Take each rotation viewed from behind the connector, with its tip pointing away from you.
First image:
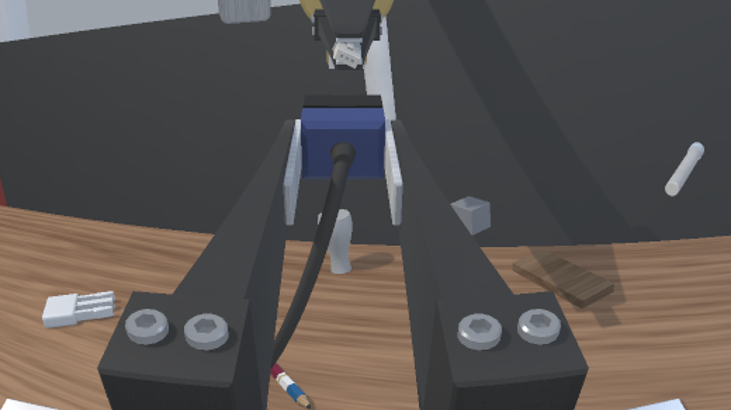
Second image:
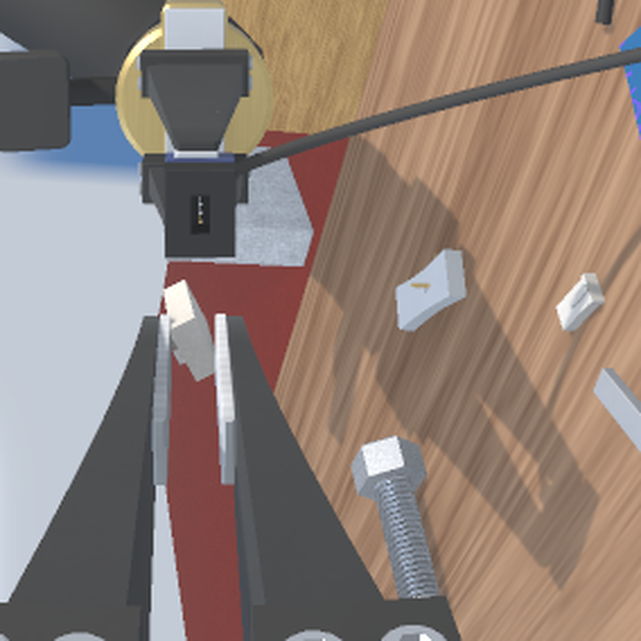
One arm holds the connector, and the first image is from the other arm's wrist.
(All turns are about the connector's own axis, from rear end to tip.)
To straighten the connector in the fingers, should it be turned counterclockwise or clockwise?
Clockwise

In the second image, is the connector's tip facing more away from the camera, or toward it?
Away
